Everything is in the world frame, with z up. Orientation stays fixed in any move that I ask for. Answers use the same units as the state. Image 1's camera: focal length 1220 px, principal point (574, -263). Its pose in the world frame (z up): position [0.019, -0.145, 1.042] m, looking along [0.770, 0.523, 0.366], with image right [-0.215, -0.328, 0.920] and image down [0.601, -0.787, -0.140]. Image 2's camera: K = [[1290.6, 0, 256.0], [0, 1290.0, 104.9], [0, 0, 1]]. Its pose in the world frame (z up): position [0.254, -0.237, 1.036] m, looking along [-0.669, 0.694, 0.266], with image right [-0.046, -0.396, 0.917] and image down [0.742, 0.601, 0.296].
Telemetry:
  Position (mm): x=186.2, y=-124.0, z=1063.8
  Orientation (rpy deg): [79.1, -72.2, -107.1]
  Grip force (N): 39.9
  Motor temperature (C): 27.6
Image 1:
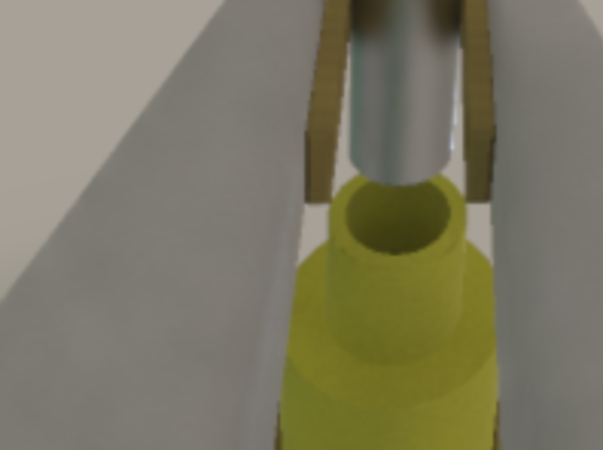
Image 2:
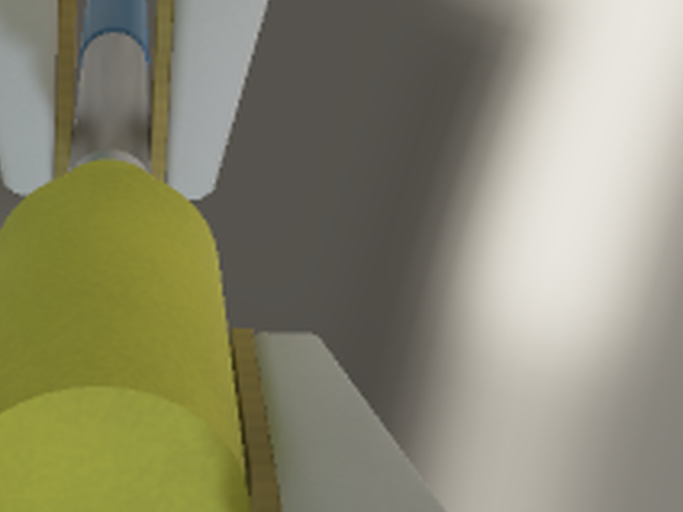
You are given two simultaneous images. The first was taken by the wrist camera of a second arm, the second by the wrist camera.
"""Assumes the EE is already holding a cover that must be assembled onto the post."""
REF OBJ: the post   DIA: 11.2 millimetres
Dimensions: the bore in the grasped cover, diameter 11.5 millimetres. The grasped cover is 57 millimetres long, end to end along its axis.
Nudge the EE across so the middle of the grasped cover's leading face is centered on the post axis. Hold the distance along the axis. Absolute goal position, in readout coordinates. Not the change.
x=186.2, y=-124.0, z=1063.8
